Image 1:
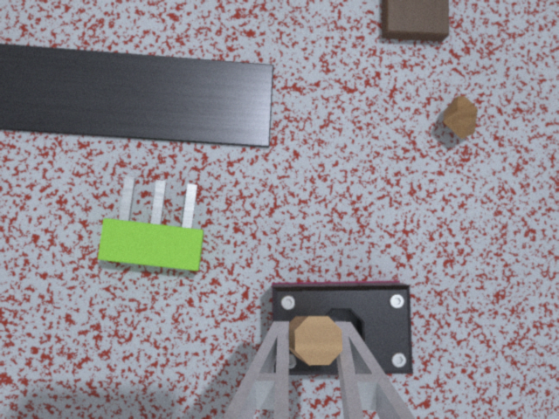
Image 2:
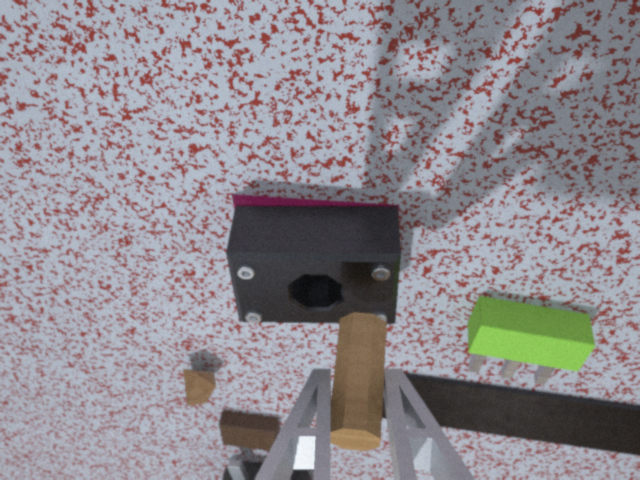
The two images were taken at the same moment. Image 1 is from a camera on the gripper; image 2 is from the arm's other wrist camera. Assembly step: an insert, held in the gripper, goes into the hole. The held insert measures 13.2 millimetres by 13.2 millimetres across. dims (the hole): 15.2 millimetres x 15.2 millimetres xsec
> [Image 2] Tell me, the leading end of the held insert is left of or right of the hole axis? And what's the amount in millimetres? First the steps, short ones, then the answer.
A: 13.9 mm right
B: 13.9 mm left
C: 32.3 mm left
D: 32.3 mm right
Tip at [363, 325], hole at [316, 293]
Gap along the axis ≈ 11.7 mm
Pushed straight in, it lands at [362, 294]
Its miss has a component of 46.6 px right
Scale that way ≈ 3.36 px/mm
Offset = 46.6 / 3.36 = 13.9 mm
Answer: A
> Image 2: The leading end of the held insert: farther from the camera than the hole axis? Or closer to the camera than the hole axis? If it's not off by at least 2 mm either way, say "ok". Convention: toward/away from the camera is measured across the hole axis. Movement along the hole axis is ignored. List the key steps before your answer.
Tip at [363, 325], hole at [316, 293]
Gap along the axis ≈ 11.7 mm
Pushed straight in, it lands at [362, 294]
Its miss has a component of 0.3 px closer to the camera
Scale that way ≈ 2.19 px/mm
Offset = 0.3 / 2.19 = 0.1 mm
Answer: ok
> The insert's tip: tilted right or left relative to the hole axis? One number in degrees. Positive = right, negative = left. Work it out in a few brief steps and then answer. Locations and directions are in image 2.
Tip at [363, 325]
30 mm back along its center line: [354, 426]
If it were straight, that would be at [363, 421]
The difference has a component of 8.5 px left
At about 3.97 px/mm, that's 8.5 / 3.97 = 2.1 mm
Its rear end leans asin(2.1 / 30) = 4° that way, so its tip points right
Answer: 4
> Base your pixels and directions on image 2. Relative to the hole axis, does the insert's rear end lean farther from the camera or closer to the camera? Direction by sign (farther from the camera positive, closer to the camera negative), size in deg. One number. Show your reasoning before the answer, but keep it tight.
Tip at [363, 325]
30 mm back along its center line: [354, 426]
If it were straight, that would be at [363, 421]
The difference has a component of 6.5 px farther from the camera
At about 2.02 px/mm, that's 6.5 / 2.02 = 3.2 mm
Its rear end leans asin(3.2 / 30) = 6° that way, so its tip points closer to the camera
Answer: 6
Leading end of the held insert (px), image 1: [304, 336]
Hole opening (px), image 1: [341, 331]
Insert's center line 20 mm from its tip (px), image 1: [312, 338]
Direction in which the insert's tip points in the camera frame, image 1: [-0.06, 0.19, 0.98]
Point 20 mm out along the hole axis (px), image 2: [312, 348]
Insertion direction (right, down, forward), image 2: [0.05, -0.70, 0.71]
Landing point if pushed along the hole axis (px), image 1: [302, 331]
